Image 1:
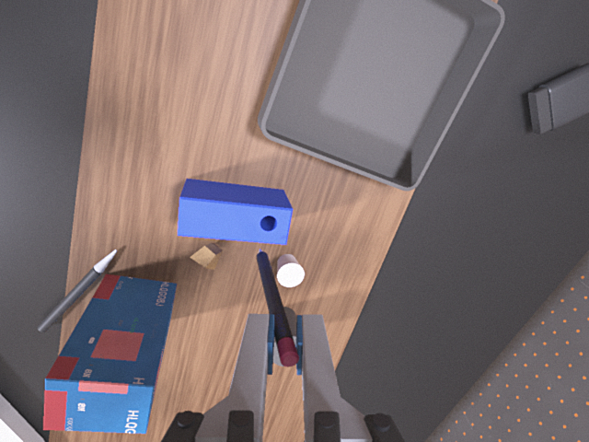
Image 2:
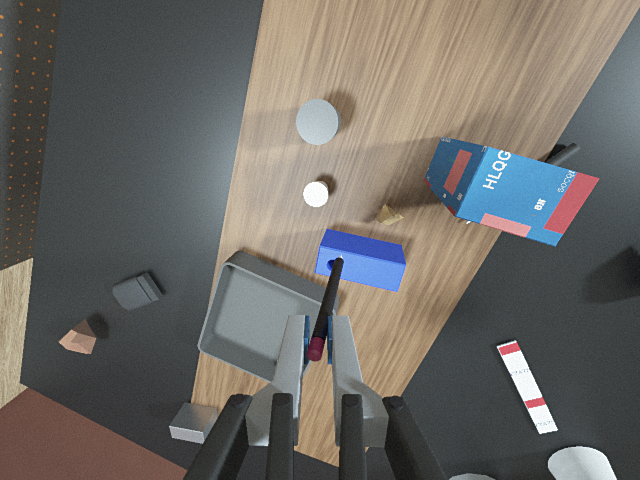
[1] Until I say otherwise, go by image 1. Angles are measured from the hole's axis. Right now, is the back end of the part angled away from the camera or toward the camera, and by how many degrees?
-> Toward the camera, 3 degrees
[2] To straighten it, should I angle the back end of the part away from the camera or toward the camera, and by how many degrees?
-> Away from the camera, 3 degrees
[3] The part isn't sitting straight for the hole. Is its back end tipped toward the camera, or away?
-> Toward
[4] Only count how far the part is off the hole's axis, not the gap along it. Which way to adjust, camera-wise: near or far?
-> Near.
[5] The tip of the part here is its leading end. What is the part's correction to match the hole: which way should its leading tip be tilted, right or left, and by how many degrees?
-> Right, 2 degrees
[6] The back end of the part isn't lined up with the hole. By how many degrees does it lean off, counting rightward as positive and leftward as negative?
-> +2°
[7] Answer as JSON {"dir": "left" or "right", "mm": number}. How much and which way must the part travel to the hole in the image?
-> {"dir": "right", "mm": 8.8}
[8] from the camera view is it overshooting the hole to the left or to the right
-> to the left
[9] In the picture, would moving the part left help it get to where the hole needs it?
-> No
